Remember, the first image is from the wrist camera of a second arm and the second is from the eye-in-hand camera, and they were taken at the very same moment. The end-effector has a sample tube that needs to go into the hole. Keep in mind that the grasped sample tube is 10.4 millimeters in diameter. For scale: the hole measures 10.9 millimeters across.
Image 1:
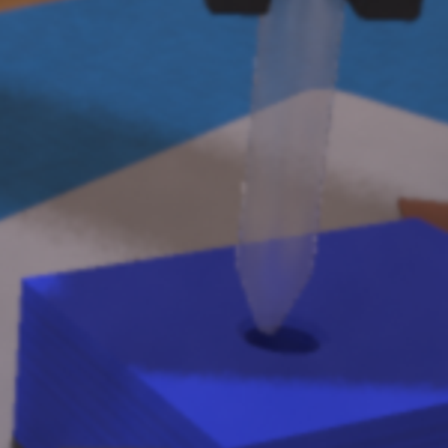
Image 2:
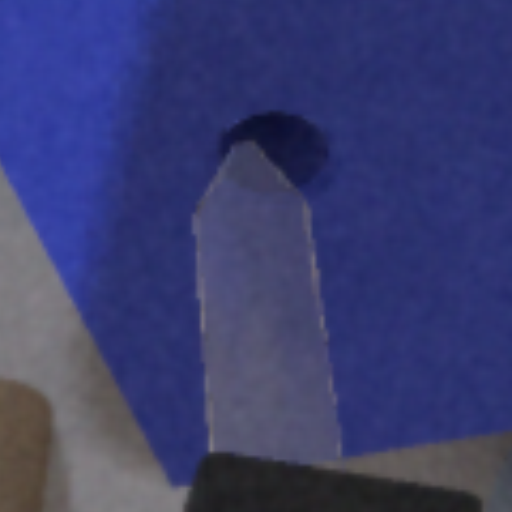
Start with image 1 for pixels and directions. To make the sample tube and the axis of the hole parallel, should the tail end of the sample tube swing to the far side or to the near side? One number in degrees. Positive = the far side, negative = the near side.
-1.2

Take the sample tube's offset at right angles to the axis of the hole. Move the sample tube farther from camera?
Yes

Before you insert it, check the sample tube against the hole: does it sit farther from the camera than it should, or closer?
Closer

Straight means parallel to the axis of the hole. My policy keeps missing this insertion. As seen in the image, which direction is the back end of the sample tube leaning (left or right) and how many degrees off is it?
Left, 1.9 degrees

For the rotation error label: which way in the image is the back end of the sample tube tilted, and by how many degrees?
Left, 1.9°

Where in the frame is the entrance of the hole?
[282, 333]

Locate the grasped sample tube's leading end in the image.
[267, 329]

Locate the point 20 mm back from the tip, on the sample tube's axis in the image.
[281, 195]

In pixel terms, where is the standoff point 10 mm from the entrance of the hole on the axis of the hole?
[292, 270]

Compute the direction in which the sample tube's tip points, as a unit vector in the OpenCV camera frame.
[0.01, 0.91, 0.42]

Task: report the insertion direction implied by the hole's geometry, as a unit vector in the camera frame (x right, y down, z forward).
[-0.01, 0.89, 0.45]

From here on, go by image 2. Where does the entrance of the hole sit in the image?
[273, 162]

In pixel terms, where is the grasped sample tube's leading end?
[244, 151]

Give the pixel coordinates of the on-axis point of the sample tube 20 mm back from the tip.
[260, 304]

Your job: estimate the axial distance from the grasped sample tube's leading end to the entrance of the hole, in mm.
2.3

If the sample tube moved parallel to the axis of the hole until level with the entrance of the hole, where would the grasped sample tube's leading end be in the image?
[244, 135]

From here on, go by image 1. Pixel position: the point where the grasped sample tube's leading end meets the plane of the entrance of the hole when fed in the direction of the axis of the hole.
[265, 343]

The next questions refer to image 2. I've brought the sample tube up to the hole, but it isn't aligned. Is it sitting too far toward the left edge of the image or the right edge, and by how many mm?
The left edge, 2.6 mm

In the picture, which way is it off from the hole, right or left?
left

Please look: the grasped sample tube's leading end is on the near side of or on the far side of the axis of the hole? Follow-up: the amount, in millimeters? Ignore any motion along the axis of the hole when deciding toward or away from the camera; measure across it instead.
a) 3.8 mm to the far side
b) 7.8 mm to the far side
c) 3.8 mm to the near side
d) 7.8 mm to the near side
c

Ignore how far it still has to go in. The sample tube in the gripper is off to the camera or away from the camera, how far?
To the camera, 3.8 mm.
